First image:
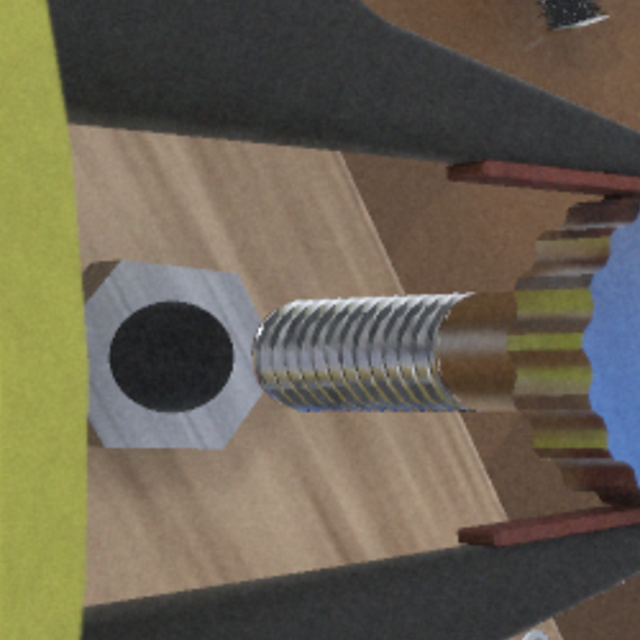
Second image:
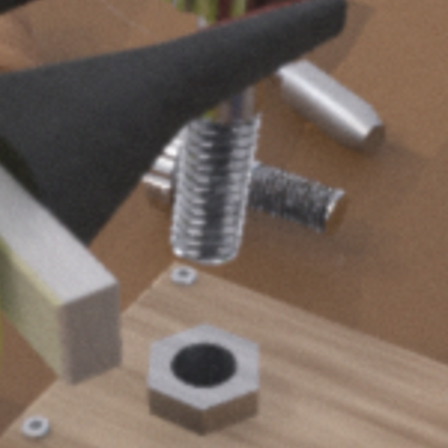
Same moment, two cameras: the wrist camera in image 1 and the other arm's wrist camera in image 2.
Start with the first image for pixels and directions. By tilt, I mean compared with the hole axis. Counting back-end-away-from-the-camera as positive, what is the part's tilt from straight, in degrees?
9 degrees
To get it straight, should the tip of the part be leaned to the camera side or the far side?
Lean it 9° to the far side.
